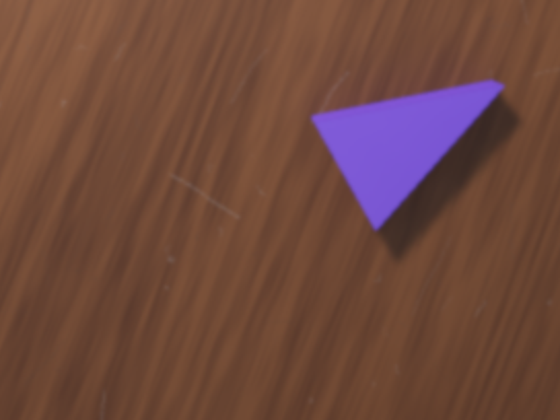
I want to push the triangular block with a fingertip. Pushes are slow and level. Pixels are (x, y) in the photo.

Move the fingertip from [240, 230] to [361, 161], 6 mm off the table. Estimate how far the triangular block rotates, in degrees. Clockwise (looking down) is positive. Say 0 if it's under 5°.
0

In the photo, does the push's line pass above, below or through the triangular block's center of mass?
Through it

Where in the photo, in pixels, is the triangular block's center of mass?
[394, 142]

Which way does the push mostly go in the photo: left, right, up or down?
right
